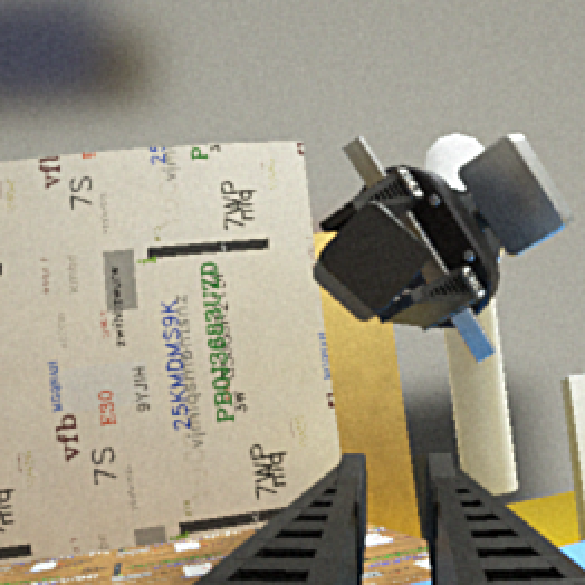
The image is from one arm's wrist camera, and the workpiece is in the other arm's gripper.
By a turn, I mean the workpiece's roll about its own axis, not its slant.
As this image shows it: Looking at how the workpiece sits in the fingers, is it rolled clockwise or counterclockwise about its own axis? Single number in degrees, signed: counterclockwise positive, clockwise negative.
16
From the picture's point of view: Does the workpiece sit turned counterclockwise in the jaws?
Yes
